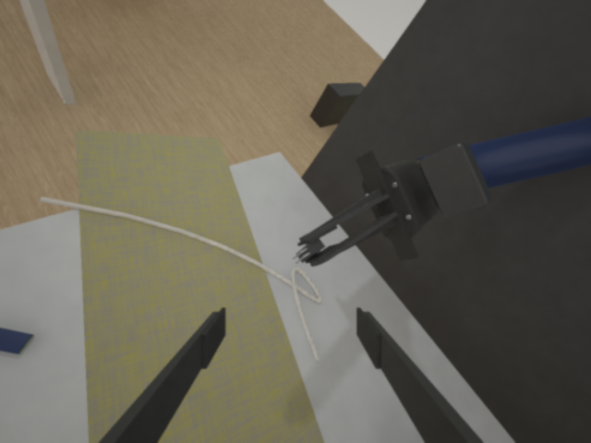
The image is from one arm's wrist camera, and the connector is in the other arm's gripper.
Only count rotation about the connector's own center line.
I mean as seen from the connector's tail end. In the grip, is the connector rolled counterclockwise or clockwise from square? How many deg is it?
Clockwise, 16.5 deg
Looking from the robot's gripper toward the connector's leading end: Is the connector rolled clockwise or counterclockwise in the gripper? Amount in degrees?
Clockwise, 16.5 deg
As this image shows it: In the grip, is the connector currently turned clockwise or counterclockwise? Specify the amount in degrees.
Counterclockwise, 16.5 deg
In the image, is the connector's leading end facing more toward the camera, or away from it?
Toward
